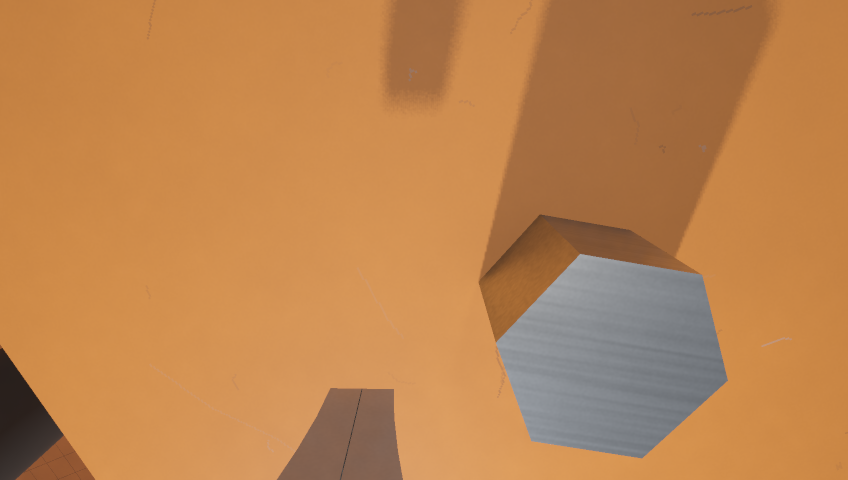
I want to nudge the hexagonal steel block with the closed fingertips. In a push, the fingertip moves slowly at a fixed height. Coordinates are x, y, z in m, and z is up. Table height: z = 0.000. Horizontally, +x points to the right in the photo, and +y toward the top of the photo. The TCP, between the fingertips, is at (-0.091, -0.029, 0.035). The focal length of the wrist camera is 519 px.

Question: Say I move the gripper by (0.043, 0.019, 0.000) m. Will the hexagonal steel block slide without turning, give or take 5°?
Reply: No
